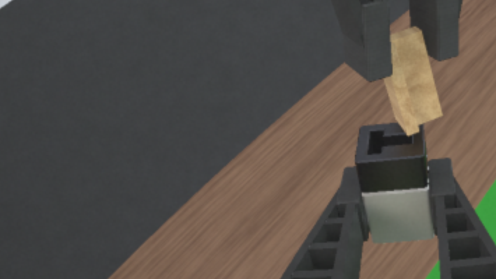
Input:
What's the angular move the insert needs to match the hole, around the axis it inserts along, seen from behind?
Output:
19 degrees clockwise
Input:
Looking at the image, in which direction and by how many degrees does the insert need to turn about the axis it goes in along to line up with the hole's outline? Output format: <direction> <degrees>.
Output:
clockwise 19
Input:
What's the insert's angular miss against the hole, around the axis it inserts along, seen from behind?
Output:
19 degrees counterclockwise
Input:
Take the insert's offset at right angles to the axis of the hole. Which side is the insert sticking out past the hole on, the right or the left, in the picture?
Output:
right
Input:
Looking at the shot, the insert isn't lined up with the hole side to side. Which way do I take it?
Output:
Left
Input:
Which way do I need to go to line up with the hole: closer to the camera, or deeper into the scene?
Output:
Closer to the camera.
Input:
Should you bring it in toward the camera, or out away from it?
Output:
In toward the camera
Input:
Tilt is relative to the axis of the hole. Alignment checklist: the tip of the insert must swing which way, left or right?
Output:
left
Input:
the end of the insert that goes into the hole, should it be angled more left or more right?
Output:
left
